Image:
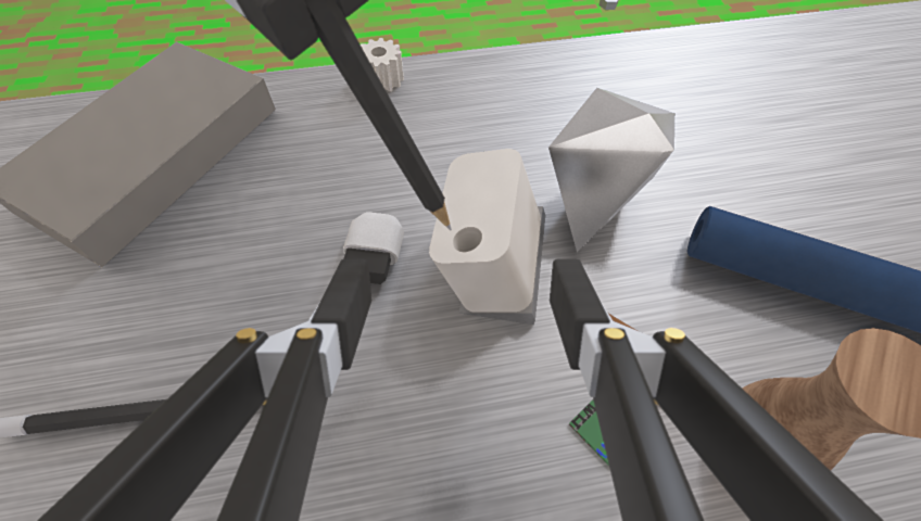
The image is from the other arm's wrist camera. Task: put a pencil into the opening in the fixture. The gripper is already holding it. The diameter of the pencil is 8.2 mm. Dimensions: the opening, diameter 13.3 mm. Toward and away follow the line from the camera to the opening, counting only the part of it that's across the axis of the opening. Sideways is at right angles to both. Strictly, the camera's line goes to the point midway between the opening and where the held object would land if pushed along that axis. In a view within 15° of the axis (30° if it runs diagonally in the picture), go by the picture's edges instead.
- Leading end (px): (450, 229)
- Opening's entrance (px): (467, 239)
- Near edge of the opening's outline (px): (473, 249)
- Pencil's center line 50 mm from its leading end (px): (397, 139)
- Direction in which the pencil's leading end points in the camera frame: [0.31, 0.51, 0.80]
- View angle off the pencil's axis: 40°
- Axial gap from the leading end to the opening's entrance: 18.2 mm
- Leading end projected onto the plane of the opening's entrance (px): (465, 255)

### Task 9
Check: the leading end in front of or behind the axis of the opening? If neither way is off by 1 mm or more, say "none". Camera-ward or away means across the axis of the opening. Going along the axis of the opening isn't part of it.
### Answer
In front

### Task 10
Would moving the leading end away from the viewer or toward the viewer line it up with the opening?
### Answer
Away

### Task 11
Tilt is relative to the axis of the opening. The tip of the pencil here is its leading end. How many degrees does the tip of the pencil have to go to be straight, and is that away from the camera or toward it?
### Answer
3°, toward the camera

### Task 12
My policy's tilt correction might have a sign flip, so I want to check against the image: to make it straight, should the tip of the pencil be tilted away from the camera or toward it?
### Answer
The tip should be tilted toward the camera.
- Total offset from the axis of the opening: 8.5 mm
